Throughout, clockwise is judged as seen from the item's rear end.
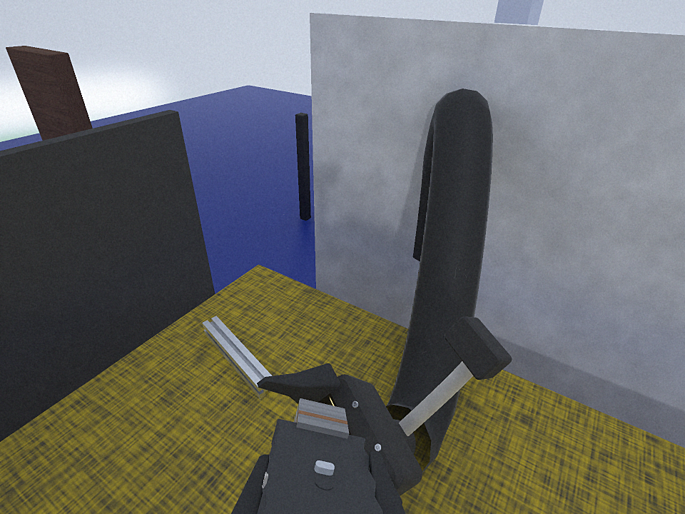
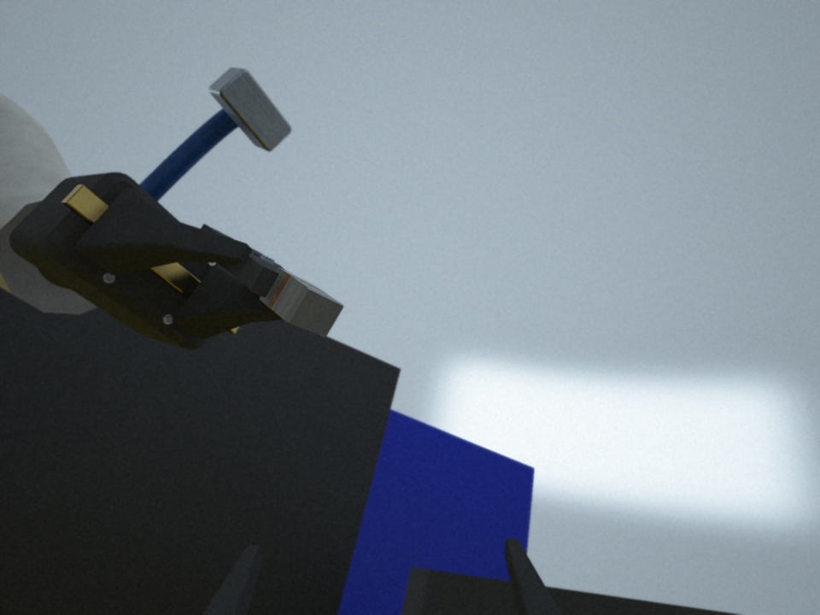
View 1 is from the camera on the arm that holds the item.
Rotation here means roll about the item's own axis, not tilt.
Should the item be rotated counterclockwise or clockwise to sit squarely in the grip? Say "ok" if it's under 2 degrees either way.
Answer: counterclockwise
